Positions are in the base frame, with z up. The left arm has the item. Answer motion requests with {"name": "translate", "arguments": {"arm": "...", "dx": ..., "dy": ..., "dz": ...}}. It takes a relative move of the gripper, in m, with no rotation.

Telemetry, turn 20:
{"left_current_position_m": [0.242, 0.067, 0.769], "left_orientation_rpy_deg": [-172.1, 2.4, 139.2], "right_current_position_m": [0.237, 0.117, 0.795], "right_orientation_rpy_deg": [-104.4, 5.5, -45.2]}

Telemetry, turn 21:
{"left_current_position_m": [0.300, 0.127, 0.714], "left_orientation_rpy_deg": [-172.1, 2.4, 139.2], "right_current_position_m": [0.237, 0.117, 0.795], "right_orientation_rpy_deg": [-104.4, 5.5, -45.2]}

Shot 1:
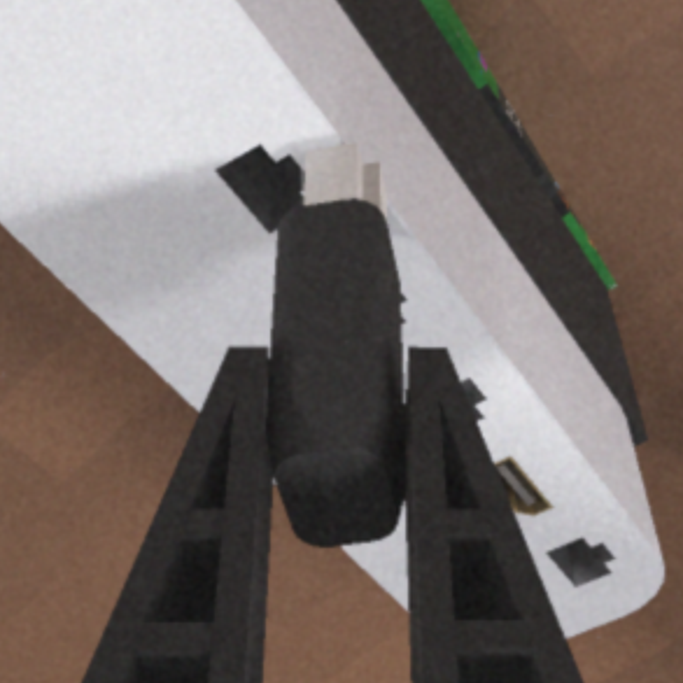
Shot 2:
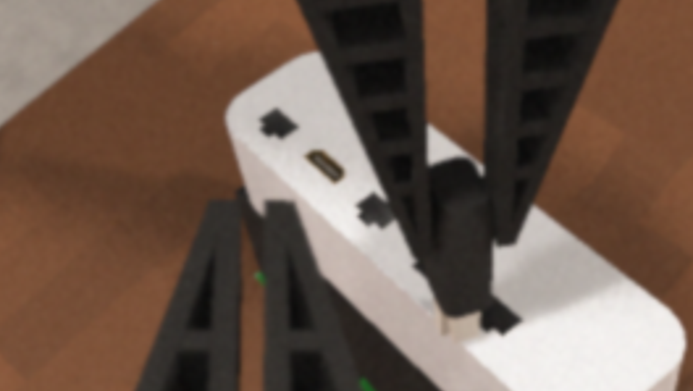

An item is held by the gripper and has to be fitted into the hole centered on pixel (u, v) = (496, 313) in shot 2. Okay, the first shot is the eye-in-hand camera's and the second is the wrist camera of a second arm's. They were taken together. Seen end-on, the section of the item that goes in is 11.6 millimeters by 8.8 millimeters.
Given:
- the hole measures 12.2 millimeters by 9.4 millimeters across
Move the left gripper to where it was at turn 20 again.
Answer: {"name": "translate", "arguments": {"arm": "left", "dx": -0.058, "dy": -0.060, "dz": 0.055}}

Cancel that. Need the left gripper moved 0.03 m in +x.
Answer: {"name": "translate", "arguments": {"arm": "left", "dx": 0.030, "dy": 0.000, "dz": 0.000}}
